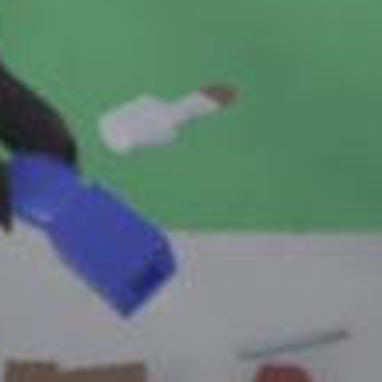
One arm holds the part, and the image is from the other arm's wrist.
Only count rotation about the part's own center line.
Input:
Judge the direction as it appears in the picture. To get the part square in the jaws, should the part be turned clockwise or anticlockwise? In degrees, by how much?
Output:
Clockwise, 19 degrees
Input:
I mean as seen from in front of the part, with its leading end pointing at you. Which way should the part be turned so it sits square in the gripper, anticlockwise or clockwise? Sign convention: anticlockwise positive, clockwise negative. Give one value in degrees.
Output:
-19
